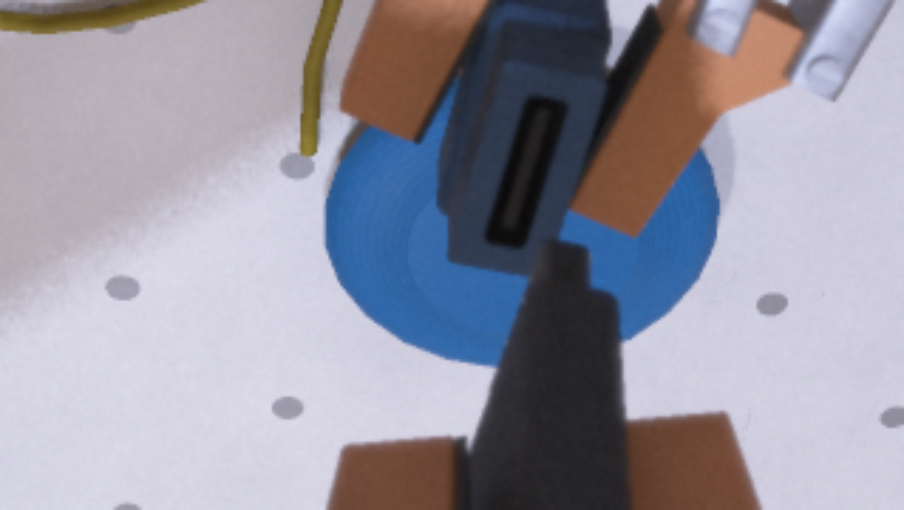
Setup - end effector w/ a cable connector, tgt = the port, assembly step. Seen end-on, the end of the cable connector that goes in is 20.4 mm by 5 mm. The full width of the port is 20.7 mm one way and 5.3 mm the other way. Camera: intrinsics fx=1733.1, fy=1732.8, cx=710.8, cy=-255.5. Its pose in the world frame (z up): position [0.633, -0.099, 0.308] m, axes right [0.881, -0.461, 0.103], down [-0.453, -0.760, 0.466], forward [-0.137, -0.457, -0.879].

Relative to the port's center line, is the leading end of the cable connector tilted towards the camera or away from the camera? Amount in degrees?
Towards, 2°
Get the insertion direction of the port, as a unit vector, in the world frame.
[-0.09, -0.13, -0.99]
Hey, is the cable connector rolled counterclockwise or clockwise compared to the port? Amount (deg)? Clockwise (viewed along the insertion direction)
Clockwise, 2°
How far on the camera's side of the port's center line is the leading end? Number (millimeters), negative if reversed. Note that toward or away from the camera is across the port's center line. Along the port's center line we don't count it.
1.9
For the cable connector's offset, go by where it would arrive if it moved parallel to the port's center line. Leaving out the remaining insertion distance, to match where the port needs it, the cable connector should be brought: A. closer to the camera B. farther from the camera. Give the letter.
B
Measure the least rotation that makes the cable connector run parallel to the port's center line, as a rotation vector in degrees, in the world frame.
[-1, 3, 0]
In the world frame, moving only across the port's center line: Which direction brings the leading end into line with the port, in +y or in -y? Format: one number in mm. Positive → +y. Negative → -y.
-1.3
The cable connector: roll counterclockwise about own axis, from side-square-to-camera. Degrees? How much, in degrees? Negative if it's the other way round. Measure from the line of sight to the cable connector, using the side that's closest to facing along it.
-17
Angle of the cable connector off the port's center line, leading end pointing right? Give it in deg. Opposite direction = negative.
2
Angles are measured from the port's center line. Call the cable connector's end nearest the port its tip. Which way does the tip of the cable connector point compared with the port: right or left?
Right
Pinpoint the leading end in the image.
[538, 321]
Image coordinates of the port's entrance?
[525, 173]
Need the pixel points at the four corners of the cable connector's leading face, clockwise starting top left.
[544, 234], [592, 245], [533, 405], [486, 395]
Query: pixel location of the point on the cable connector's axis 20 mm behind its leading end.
[538, 469]
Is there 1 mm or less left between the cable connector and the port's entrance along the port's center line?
No
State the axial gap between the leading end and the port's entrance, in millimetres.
30.4 mm
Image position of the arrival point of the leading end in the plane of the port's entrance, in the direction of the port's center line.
[530, 158]
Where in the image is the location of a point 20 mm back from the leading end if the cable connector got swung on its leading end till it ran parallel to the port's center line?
[545, 461]
